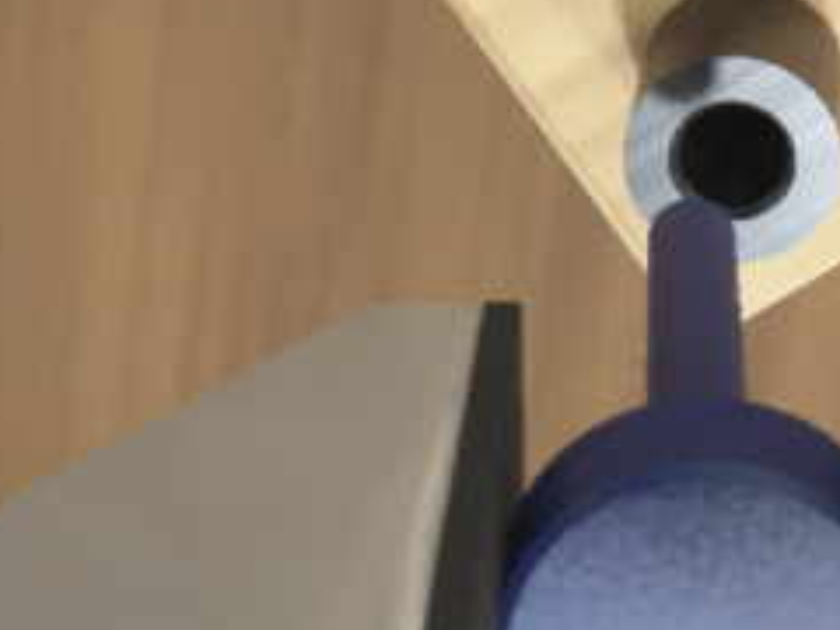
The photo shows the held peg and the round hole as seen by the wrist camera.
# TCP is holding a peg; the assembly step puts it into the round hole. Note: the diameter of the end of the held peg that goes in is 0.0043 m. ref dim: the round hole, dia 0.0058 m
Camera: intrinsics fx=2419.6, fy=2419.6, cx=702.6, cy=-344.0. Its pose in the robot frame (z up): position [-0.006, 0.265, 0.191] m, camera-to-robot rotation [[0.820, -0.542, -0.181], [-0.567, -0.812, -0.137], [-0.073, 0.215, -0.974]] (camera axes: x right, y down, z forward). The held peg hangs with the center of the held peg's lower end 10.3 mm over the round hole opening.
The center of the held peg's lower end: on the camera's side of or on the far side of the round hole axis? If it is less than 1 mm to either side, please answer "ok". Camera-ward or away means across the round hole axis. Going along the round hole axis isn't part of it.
ok
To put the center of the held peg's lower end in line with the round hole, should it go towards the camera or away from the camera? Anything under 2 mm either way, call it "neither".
neither
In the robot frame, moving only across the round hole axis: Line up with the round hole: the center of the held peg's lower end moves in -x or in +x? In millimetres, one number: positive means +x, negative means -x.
1
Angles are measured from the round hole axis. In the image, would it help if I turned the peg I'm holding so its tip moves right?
Yes
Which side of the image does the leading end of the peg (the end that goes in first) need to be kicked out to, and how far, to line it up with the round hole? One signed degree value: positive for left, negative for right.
-5°
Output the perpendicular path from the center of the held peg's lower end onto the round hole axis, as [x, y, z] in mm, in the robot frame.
[0.8, -1.2, 0.0]
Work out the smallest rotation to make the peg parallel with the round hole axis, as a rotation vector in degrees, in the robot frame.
[-3, -4, 0]
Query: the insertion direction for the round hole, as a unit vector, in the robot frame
[0.00, 0.00, -1.00]
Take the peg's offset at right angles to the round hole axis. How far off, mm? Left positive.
1 mm
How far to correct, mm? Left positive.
-1 mm
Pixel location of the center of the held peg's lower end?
(691, 239)
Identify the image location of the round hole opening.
(732, 161)
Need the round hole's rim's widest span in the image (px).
110
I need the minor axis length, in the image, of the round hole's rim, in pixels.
102
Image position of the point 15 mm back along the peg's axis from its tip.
(697, 401)
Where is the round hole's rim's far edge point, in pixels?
(724, 211)
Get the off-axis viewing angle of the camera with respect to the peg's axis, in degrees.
26
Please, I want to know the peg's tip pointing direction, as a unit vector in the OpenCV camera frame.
[-0.02, -0.22, 0.98]
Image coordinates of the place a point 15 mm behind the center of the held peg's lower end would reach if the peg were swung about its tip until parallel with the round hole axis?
(663, 400)
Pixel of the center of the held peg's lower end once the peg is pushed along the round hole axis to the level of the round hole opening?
(707, 150)
